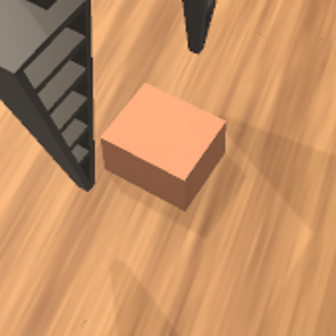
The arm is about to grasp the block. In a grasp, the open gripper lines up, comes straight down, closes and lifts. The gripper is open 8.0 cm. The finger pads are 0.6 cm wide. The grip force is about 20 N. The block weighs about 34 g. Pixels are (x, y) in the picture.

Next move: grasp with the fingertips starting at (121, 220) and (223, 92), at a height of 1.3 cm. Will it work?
Yes.
